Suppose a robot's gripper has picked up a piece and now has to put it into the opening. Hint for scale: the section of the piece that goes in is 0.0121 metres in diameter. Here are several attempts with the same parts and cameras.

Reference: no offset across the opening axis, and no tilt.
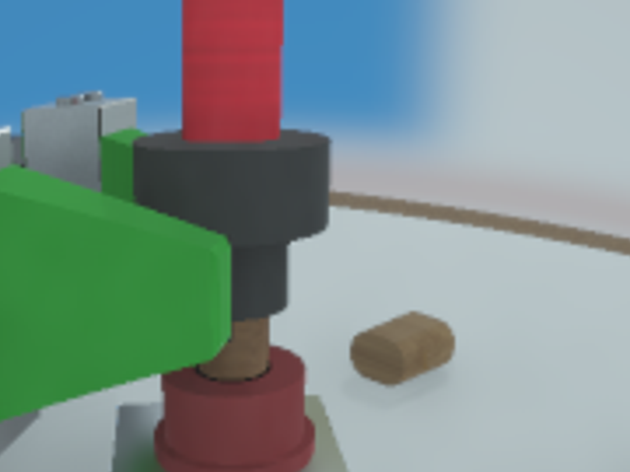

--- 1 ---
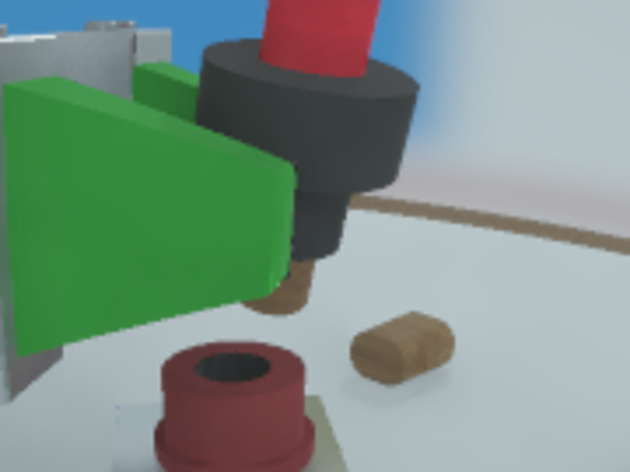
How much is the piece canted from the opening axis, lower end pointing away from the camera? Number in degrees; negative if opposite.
+11

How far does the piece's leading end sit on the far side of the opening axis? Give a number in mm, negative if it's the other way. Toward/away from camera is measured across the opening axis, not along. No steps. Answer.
-2

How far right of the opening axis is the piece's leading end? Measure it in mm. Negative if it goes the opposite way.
+6

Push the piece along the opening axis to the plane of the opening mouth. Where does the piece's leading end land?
(270, 372)

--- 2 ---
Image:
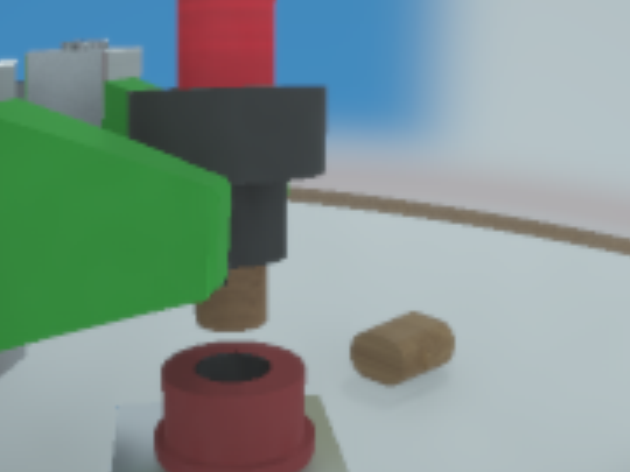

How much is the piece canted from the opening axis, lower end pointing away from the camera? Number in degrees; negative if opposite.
-3

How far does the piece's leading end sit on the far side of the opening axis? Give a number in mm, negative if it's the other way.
0

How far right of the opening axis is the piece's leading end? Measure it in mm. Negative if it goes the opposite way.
0

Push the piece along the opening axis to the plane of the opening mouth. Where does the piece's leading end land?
(232, 367)

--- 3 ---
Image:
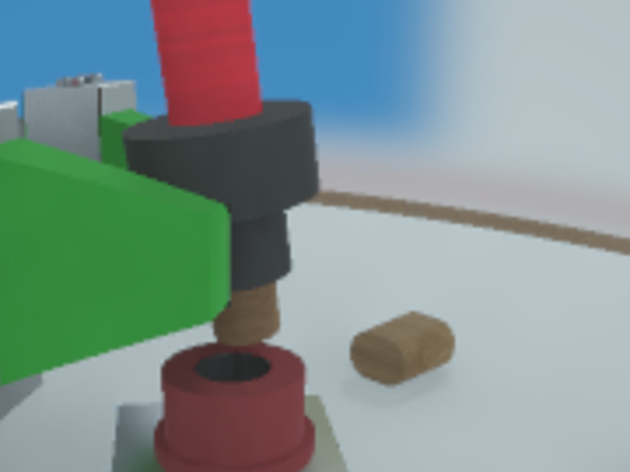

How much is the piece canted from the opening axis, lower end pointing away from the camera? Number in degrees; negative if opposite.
+4

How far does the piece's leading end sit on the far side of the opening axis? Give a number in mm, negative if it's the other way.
+8

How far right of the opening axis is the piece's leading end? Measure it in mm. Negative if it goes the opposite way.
+3

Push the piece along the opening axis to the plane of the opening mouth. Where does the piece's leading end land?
(247, 348)

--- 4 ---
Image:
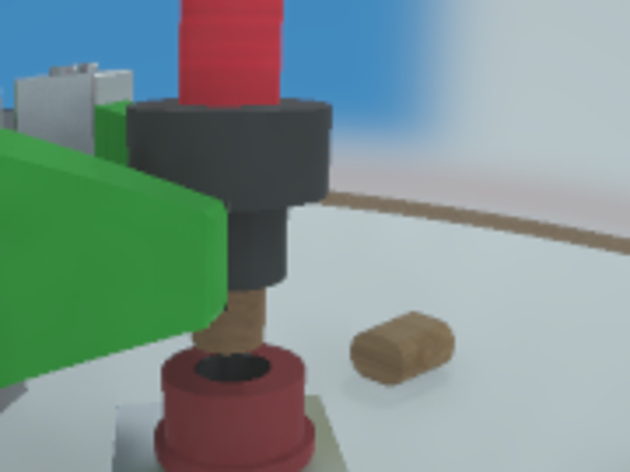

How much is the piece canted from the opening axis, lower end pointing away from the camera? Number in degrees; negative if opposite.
0

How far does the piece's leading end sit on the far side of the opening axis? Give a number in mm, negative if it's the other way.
-3

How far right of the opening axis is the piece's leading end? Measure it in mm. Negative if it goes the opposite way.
-1

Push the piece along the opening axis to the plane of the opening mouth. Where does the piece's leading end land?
(228, 373)

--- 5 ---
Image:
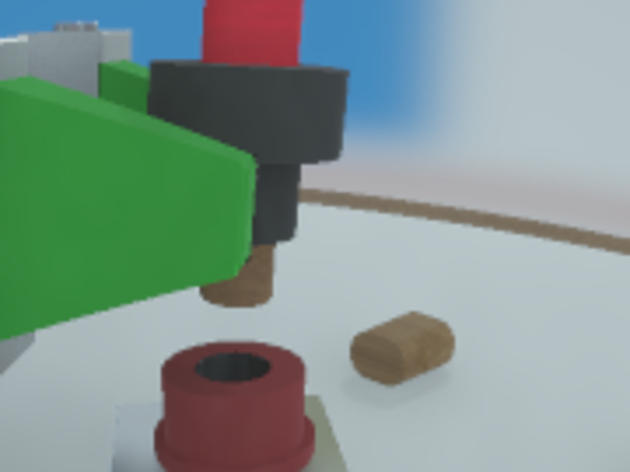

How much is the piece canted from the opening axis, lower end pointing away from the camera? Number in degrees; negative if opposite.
0

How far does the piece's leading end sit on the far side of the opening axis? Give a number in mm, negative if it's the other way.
+2

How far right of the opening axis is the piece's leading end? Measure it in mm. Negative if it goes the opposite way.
+1

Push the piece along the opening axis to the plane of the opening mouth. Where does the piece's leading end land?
(236, 361)

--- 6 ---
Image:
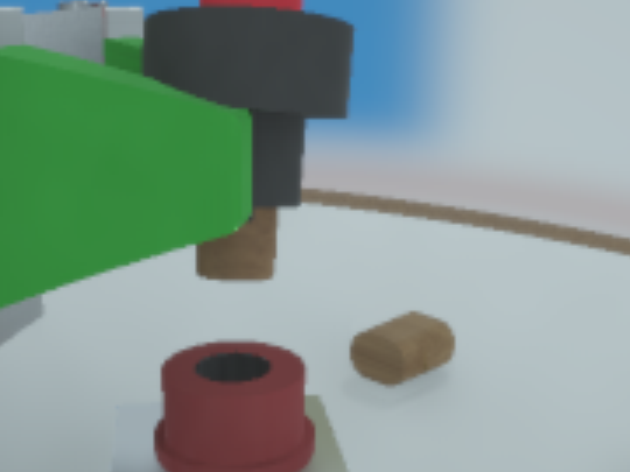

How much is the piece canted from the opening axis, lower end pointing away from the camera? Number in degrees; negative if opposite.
-8

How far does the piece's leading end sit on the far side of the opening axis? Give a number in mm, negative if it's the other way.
-8

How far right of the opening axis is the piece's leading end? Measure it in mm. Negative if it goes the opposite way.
0

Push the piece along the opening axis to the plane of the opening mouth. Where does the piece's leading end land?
(236, 385)

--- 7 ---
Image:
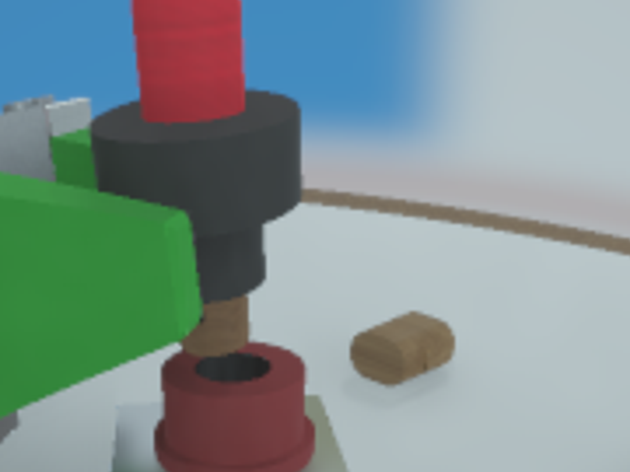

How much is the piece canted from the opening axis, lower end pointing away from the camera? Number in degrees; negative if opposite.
+9

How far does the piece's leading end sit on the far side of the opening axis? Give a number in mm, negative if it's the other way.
-1

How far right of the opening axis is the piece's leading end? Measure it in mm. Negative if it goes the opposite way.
-3

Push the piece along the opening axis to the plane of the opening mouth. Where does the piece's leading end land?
(215, 368)
